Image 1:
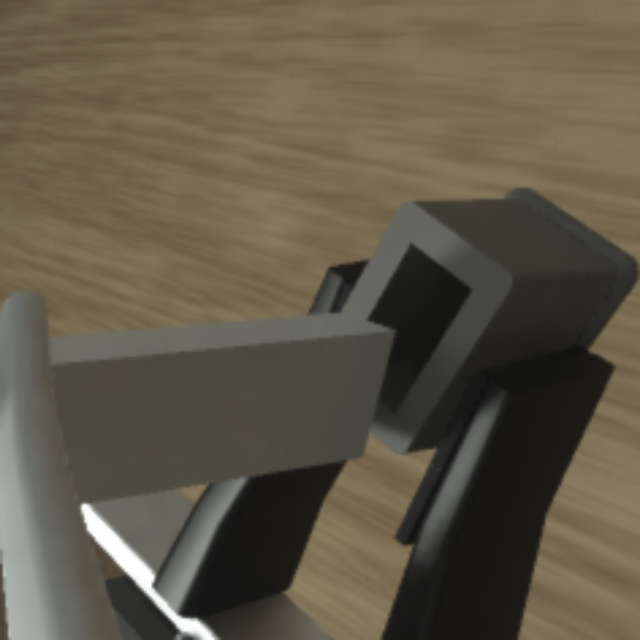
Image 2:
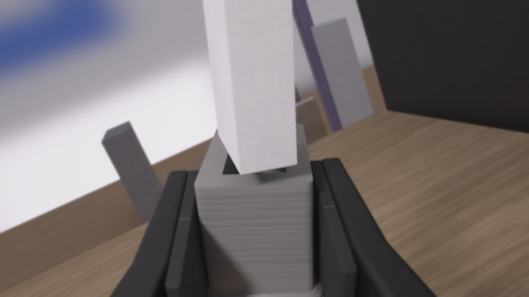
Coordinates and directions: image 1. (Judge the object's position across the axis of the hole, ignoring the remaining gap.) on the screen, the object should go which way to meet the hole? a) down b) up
b
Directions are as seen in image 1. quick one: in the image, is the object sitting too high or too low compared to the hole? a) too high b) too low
b
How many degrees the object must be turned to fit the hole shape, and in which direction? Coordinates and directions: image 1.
19° clockwise
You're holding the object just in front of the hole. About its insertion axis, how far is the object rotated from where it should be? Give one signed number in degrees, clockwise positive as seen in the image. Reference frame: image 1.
-19°
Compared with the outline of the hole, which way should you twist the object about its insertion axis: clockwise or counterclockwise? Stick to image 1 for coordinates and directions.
Twist it clockwise.
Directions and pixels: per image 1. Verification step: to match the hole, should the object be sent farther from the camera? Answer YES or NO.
NO
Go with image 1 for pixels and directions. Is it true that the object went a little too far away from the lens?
Yes
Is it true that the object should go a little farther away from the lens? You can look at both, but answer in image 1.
No
